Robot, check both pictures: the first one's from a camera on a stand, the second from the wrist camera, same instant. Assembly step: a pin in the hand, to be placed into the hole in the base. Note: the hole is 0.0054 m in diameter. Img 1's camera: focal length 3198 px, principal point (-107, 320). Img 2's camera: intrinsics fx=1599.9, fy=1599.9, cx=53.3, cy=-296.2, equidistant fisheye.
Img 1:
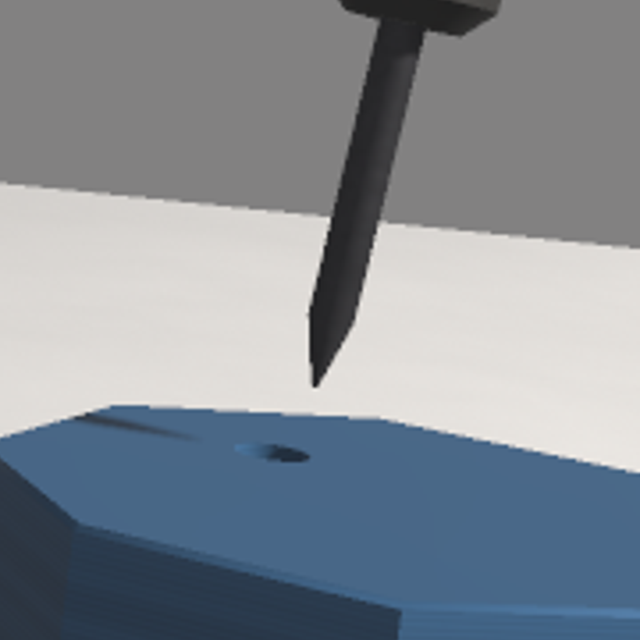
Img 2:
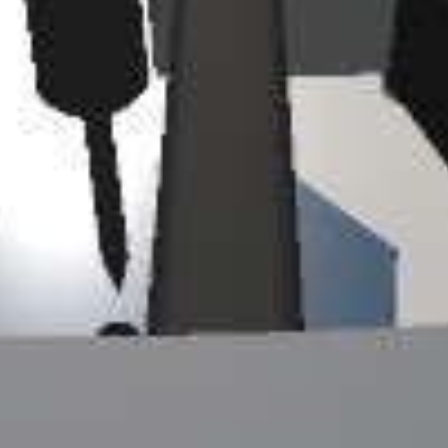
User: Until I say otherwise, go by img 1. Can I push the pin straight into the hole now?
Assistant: Not yet. Tilt the pin's back end 6 degrees to the left and 6 degrees nearer to the camera, pivoting on its tip. Shift the pin 2 mm to the left. Then guide it straight in.
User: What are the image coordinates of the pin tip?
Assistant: (314, 386)
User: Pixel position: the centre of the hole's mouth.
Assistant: (272, 452)
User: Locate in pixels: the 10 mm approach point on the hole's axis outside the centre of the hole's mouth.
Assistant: (291, 312)
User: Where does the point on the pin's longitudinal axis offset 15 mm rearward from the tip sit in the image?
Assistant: (365, 176)
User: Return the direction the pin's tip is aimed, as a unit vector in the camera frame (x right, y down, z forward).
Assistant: [-0.22, 0.97, 0.09]
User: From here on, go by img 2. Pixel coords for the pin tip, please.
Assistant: (119, 291)
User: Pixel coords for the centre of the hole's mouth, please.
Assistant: (118, 337)
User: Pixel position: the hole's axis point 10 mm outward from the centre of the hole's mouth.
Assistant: (120, 272)
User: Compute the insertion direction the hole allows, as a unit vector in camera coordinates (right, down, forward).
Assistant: [0.00, 0.94, 0.34]
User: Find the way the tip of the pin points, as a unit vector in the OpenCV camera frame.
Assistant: [0.12, 0.96, 0.26]
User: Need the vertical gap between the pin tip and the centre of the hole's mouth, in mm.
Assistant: 5
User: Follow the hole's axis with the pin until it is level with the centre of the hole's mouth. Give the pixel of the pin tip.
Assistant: (118, 324)
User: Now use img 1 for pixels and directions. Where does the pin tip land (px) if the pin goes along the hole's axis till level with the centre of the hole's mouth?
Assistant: (304, 458)
